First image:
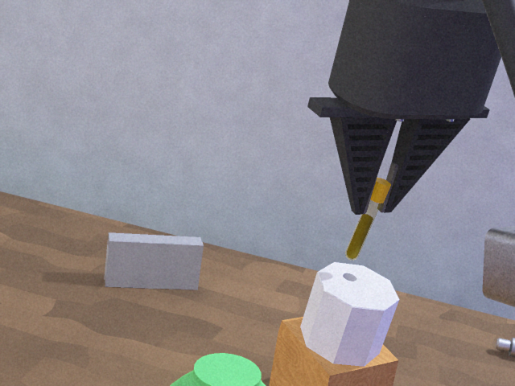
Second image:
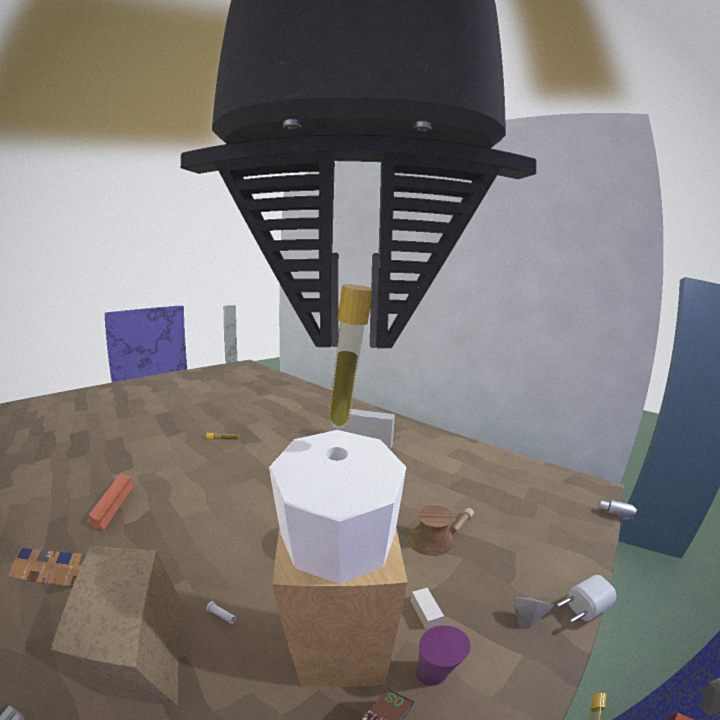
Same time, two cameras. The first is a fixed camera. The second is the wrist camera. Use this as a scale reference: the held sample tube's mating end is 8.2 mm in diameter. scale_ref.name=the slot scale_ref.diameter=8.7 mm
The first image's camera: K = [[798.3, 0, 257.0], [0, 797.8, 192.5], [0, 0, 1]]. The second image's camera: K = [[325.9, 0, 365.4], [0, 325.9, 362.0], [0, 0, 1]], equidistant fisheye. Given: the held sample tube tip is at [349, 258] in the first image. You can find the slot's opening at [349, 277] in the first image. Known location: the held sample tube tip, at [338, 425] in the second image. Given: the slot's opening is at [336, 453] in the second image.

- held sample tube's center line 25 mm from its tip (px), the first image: [365, 223]
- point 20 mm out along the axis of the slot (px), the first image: [359, 249]
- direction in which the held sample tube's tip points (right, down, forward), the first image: [-0.31, 0.87, 0.39]
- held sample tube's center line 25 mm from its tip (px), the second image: [346, 366]
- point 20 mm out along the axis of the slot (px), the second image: [337, 409]
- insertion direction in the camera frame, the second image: [-0.05, 0.93, 0.38]
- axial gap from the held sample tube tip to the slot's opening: 9.6 mm
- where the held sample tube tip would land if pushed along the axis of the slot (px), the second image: [337, 445]
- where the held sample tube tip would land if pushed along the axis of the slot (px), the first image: [345, 272]
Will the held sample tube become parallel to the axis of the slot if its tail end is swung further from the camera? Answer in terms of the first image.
no
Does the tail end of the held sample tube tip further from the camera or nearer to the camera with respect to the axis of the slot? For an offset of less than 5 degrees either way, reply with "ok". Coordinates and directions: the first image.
ok
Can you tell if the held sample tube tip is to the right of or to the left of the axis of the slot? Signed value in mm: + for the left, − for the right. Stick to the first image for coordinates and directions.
+3.4
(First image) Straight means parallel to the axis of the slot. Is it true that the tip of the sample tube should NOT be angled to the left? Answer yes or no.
yes
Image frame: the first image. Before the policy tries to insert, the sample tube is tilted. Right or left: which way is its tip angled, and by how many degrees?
Left, 5 degrees
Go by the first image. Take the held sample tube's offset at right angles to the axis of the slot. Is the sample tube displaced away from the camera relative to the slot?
Yes
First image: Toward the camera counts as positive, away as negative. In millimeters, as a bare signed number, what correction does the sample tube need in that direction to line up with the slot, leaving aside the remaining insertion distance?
4.0
